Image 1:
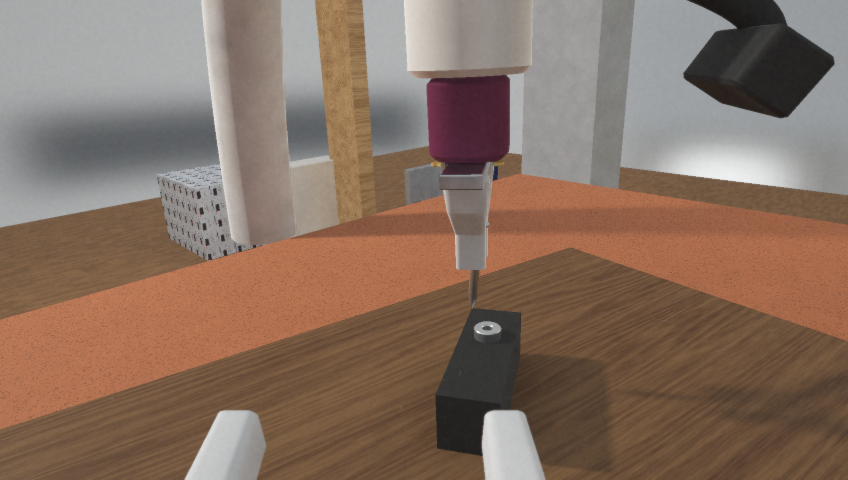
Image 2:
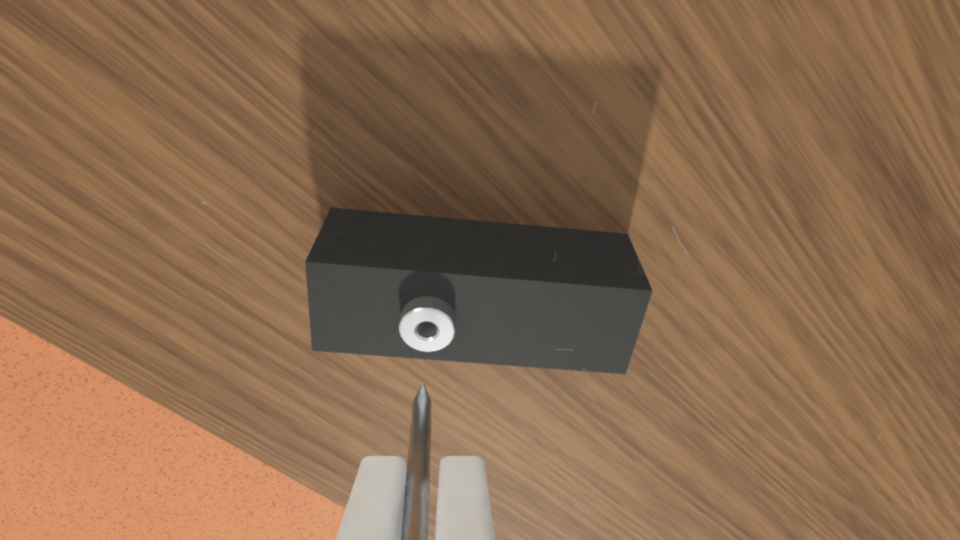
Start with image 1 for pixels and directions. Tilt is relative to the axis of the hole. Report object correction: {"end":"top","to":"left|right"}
{"end":"top","to":"left"}
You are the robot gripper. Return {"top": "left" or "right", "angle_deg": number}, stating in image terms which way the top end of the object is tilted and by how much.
{"top": "right", "angle_deg": 4}
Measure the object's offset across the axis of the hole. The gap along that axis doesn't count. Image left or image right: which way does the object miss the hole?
Image left
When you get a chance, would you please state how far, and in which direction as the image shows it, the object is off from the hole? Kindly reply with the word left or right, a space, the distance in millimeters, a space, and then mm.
left 8 mm
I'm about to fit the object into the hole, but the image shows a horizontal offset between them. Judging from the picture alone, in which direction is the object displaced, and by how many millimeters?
Left, 8 mm.
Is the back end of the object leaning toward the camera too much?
Yes
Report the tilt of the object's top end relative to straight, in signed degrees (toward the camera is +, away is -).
+3°
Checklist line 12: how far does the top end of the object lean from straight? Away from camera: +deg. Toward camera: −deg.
-3°
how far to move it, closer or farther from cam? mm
closer, 1 mm
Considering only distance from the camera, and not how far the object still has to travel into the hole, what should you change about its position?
Move it closer to the camera
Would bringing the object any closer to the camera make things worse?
No
